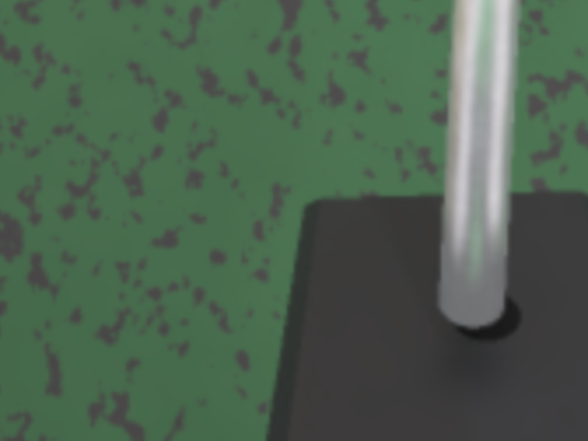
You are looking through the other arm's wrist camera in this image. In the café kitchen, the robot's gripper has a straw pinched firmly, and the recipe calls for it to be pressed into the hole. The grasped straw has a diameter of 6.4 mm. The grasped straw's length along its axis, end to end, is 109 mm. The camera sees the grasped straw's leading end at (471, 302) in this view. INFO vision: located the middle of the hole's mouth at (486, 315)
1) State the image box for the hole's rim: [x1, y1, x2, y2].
[451, 291, 521, 341]

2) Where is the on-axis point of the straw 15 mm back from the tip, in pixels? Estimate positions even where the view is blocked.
(478, 158)

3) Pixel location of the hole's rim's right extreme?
(521, 316)

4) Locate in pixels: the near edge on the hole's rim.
(486, 341)

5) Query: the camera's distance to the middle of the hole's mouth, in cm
12.0 cm

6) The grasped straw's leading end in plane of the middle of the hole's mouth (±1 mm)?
No

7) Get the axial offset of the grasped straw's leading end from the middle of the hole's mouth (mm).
3.2

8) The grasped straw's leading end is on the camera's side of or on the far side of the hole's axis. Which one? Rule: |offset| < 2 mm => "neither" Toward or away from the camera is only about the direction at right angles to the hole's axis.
Camera's side

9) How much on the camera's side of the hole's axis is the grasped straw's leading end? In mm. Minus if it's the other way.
2.6

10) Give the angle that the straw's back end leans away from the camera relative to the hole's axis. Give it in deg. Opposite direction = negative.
-1

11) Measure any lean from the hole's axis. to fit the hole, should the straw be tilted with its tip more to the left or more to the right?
right
